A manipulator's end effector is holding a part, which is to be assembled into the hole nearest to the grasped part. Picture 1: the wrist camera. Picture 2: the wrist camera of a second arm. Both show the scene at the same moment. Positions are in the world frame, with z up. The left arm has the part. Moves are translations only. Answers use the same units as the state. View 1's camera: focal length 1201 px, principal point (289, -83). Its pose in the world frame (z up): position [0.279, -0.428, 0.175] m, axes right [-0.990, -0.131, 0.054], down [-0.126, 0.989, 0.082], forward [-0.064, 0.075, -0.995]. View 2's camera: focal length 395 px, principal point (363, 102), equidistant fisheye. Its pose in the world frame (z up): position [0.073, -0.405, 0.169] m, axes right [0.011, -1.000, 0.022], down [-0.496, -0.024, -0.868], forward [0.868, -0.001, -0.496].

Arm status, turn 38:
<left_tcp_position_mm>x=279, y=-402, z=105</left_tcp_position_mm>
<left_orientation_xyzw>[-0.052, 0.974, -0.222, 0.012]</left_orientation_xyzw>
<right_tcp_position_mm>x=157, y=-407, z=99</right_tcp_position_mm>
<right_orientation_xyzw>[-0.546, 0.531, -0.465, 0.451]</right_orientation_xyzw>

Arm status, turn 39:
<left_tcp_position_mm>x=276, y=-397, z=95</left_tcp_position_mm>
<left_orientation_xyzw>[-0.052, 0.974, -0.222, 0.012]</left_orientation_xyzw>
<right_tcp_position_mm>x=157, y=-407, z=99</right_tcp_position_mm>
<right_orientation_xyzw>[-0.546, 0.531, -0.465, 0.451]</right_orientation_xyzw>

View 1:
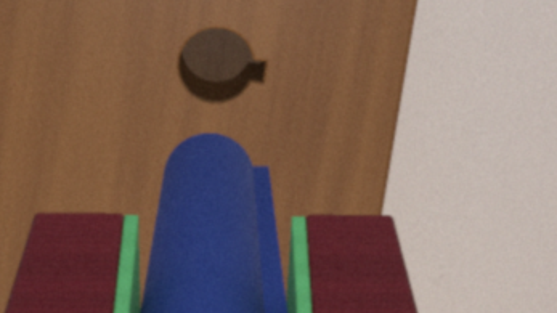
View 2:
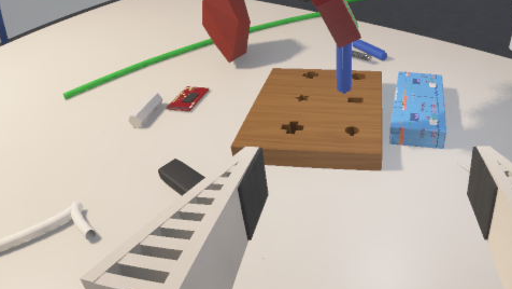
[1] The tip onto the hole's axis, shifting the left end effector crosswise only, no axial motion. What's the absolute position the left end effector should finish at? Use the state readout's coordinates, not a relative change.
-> x=276, y=-402, z=95
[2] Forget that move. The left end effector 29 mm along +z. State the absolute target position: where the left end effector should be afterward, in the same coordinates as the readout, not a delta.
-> x=276, y=-397, z=124
